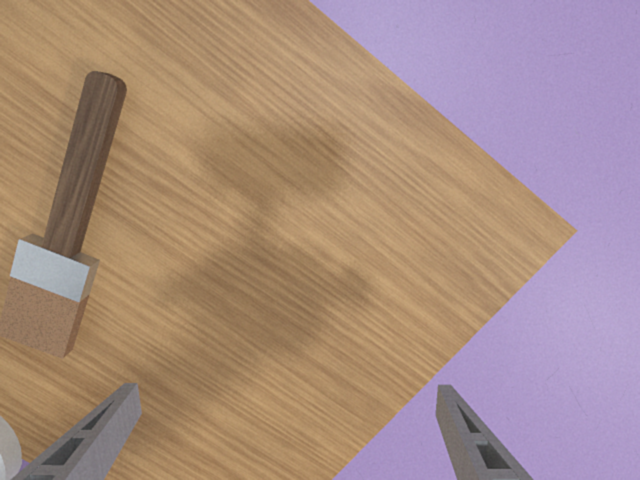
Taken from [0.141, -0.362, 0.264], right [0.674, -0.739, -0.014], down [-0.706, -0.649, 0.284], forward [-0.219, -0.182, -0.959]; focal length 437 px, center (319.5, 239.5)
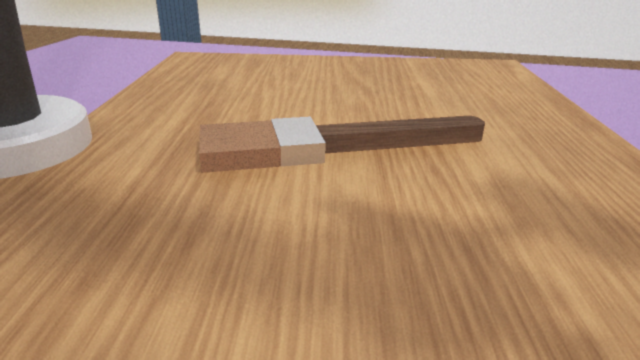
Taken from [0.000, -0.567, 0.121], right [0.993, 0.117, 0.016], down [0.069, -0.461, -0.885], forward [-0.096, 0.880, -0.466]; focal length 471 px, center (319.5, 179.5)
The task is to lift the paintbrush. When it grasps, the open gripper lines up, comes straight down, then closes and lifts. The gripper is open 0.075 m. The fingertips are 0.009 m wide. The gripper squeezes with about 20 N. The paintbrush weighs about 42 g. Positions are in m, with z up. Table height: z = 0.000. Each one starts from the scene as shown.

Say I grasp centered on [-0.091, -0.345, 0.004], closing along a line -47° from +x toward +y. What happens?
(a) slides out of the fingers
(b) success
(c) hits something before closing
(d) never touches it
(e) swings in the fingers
a

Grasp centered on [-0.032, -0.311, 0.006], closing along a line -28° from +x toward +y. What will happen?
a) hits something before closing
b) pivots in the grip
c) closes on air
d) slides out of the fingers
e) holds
a

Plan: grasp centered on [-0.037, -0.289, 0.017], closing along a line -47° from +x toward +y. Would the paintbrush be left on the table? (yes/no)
yes

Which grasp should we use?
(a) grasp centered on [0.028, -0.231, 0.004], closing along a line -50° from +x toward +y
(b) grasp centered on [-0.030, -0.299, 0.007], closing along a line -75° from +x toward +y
(b)

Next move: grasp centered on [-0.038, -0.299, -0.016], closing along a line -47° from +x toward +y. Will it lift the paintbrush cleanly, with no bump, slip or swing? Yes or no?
No
